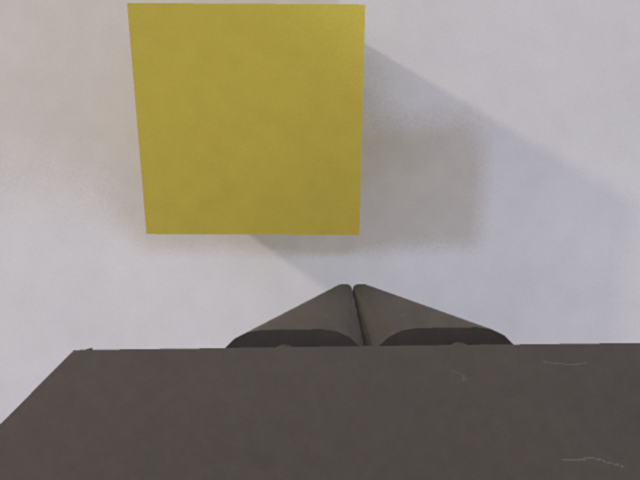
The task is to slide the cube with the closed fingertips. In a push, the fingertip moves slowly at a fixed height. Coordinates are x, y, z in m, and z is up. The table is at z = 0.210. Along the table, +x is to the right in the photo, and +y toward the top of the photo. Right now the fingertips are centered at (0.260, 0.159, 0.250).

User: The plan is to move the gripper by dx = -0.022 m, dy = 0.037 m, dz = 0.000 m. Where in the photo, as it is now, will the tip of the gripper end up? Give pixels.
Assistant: (279, 182)

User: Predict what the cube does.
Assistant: It slides along with almost no turn.
